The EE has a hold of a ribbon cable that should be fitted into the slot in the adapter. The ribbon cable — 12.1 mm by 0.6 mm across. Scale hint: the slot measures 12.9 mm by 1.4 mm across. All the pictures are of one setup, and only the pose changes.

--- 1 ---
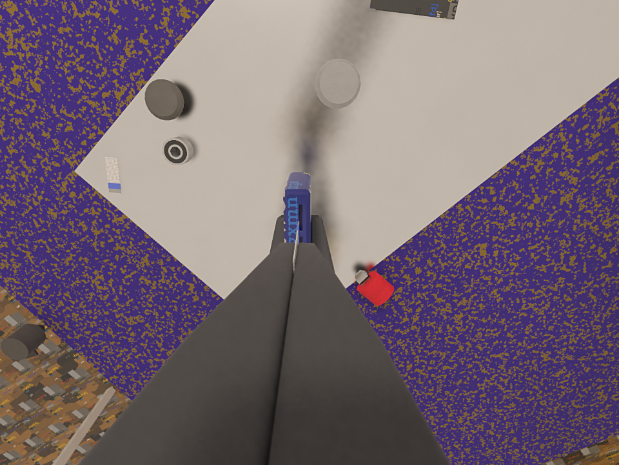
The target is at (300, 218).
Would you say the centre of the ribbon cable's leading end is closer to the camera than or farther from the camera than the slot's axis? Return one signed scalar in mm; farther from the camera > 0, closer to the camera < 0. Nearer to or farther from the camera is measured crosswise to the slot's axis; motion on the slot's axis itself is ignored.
0.0
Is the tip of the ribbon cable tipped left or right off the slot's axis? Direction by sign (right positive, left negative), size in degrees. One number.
0
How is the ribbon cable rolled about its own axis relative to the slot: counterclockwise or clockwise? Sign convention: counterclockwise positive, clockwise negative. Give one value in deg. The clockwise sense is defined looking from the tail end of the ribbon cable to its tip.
0
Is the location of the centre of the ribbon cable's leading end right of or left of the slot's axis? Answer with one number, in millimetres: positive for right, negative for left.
0.0
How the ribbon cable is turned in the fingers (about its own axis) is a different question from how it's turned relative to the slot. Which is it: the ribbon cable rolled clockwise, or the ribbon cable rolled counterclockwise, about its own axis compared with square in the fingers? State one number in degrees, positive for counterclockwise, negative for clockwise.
0
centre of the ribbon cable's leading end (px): (298, 235)
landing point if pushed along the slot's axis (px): (300, 218)

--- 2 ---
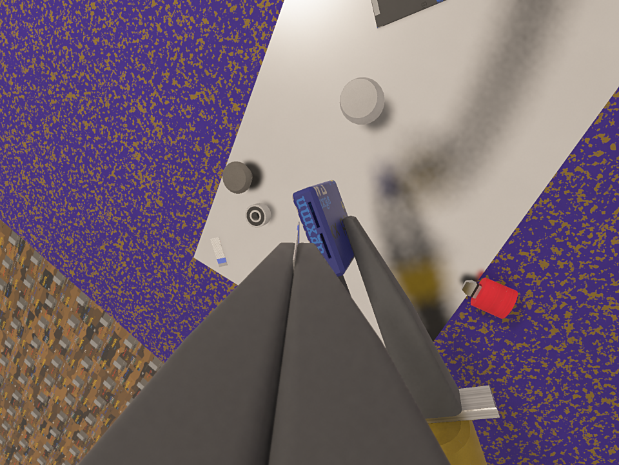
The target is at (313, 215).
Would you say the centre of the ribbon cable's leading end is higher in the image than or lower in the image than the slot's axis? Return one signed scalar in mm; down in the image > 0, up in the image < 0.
3.7
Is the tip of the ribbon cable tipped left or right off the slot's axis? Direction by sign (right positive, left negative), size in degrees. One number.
-17
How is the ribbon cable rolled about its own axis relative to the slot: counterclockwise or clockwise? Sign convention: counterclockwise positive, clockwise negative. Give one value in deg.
-23
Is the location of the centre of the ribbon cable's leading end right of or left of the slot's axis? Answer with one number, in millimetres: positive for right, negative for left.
1.7
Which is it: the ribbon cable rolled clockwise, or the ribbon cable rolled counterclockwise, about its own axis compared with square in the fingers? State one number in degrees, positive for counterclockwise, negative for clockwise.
0
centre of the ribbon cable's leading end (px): (298, 235)
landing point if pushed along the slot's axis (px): (317, 223)

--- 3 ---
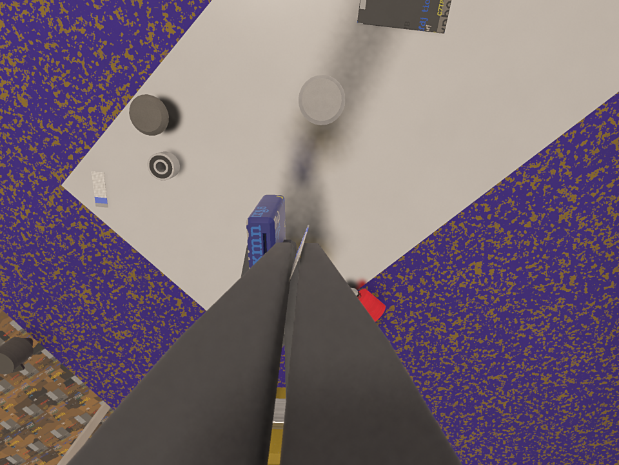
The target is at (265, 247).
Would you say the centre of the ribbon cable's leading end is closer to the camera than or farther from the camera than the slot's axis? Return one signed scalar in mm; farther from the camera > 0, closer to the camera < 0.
-13.0
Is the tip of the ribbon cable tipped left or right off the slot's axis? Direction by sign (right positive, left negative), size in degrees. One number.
3
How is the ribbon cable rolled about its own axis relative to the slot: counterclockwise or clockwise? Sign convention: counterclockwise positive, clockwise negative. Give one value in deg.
-21
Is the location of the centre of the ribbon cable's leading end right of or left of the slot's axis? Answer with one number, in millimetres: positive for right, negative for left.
14.5
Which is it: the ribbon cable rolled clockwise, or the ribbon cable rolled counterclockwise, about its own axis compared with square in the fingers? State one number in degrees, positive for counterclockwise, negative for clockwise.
-21
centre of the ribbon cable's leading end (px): (303, 238)
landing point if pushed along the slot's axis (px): (304, 230)

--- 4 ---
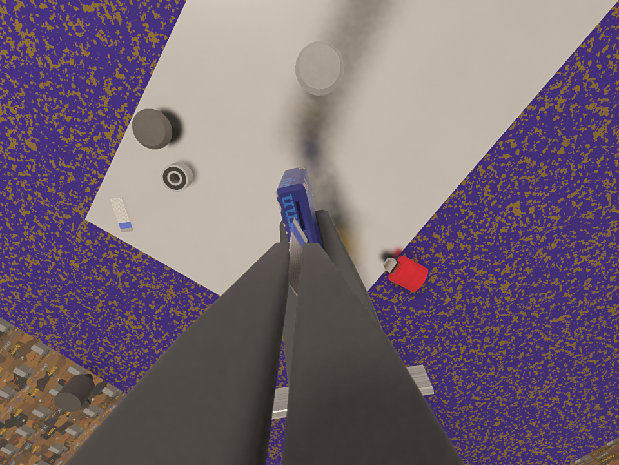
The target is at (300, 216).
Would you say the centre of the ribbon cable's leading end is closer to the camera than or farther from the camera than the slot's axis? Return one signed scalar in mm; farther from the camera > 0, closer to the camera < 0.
2.1
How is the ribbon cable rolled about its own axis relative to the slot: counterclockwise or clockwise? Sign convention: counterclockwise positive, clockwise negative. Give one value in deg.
12
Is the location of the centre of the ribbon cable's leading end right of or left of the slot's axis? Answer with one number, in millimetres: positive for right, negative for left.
0.4
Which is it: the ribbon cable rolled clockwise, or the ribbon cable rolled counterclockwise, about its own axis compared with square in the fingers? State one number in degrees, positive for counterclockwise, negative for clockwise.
25
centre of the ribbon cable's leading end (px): (300, 228)
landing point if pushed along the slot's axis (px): (300, 221)

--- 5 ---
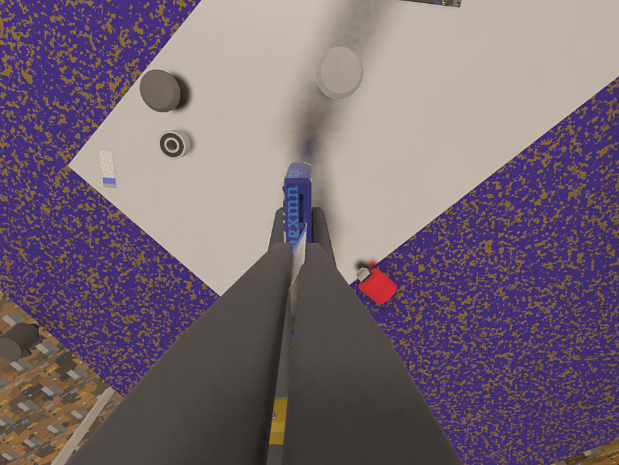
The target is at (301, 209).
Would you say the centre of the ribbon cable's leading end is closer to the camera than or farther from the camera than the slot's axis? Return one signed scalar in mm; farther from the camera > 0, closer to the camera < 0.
6.8
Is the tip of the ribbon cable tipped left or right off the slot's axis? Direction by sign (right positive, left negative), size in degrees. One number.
0
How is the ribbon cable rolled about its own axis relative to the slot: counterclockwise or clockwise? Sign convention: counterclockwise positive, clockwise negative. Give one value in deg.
-26
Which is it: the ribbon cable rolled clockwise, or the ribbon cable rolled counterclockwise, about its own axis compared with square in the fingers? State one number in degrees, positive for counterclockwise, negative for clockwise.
-26
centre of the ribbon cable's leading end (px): (299, 235)
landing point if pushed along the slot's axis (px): (301, 223)

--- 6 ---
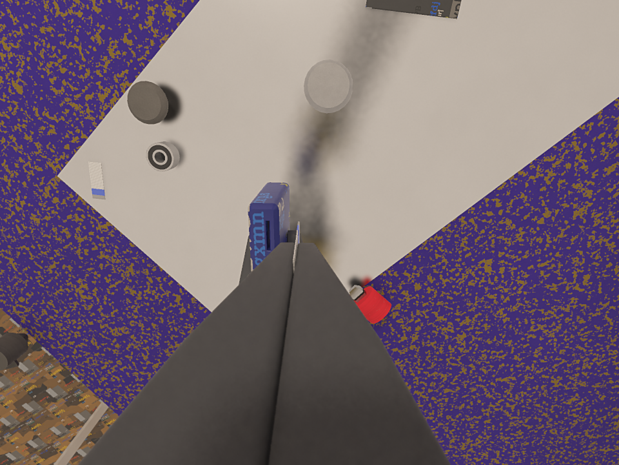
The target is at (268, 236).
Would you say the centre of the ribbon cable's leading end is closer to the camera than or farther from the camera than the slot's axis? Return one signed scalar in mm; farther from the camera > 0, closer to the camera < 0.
-4.6
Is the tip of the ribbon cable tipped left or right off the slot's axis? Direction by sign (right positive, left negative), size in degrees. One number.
-2
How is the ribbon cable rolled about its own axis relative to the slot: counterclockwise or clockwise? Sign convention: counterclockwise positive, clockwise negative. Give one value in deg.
0
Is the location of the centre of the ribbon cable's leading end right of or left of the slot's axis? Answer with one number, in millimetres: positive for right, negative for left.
11.8
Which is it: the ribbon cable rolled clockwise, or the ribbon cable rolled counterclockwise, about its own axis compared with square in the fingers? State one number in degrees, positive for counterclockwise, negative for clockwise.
0
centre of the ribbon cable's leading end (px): (298, 235)
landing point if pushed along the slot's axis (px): (298, 235)

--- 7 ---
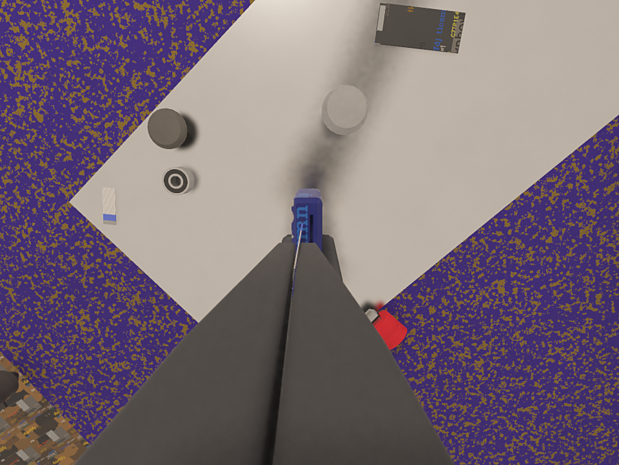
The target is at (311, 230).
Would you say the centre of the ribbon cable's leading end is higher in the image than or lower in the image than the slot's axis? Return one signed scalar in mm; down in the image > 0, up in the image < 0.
0.2
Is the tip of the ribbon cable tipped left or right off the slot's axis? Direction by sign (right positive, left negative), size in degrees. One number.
3
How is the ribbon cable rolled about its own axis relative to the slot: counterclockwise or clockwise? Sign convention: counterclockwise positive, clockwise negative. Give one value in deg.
-8
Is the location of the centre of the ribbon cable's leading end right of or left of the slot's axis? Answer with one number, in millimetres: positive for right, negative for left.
-4.1
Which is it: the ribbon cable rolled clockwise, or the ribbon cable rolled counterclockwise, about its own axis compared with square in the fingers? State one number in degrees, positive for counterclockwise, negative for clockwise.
-8
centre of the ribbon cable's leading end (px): (301, 232)
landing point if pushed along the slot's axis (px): (301, 231)

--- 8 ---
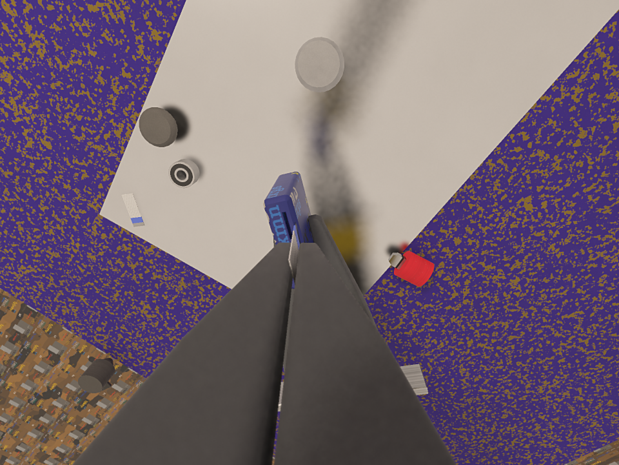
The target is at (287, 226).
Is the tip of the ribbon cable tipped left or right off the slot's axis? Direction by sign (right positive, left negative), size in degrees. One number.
-2
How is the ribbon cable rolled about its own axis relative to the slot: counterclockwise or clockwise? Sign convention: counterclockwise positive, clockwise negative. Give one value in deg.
-2
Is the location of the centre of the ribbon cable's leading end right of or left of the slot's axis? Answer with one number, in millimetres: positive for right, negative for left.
5.2
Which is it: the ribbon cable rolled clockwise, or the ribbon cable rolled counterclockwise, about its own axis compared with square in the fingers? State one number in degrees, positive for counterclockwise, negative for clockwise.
12
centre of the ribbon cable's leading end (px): (298, 235)
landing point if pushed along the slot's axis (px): (300, 227)
